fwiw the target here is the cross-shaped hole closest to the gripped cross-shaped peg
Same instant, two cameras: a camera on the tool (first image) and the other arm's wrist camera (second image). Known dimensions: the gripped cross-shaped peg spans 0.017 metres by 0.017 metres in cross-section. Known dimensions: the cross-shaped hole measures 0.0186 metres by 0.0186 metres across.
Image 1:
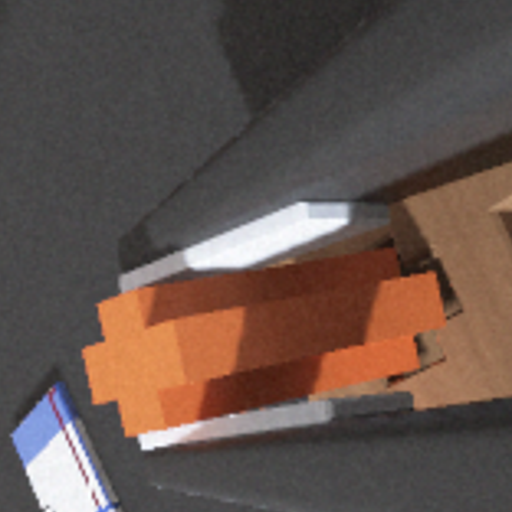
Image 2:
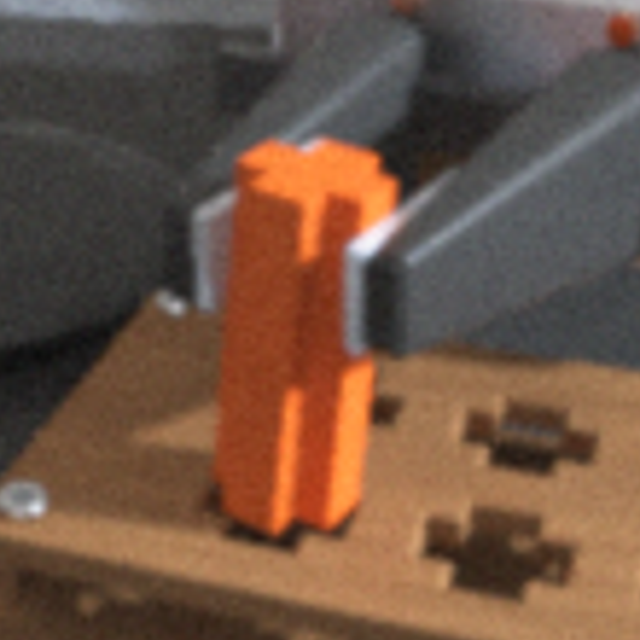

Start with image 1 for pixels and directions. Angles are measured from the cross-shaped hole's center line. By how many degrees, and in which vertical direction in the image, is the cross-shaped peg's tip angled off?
3° up
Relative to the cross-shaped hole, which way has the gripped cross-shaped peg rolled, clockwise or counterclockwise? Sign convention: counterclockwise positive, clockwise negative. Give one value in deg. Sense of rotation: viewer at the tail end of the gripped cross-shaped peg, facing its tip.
-15
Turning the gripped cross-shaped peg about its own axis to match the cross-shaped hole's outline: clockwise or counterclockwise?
Counterclockwise
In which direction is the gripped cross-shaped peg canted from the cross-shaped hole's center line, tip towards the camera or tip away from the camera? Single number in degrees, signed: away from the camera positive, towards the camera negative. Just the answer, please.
0
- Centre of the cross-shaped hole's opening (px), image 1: (387, 312)
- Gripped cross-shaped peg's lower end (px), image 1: (383, 313)
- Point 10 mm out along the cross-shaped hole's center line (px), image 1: (337, 318)
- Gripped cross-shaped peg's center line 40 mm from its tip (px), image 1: (162, 358)
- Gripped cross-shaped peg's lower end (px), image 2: (283, 489)
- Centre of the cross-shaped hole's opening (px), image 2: (279, 503)
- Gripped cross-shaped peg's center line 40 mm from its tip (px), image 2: (311, 208)
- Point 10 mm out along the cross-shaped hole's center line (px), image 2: (281, 435)
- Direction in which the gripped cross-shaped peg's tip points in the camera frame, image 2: [-0.07, 0.92, 0.38]
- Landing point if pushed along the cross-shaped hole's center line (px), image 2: (283, 501)
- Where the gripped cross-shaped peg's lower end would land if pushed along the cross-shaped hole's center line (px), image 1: (391, 312)
